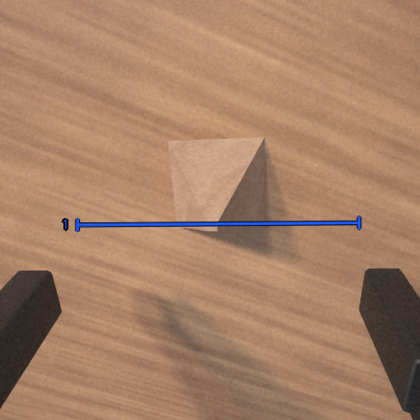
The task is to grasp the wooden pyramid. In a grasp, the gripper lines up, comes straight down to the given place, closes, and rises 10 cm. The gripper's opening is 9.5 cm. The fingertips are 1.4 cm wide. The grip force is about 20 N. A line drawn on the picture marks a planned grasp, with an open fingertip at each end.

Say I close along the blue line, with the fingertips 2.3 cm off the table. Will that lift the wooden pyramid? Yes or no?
Yes
